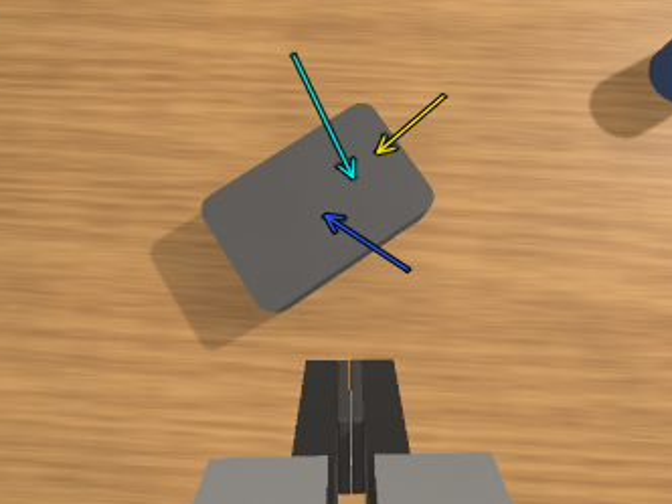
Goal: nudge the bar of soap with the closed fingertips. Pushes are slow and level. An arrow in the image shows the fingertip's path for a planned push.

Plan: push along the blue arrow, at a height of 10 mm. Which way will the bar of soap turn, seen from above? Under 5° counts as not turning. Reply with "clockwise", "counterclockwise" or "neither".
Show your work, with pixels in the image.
The push goes from (407, 269) to (325, 215).
In the image, it goes mostly left.
The center of mass is at (319, 208).
The push's line passes through the center of mass.
Pushing left, through the center of mass, slides it with almost no turn.
Answer: neither
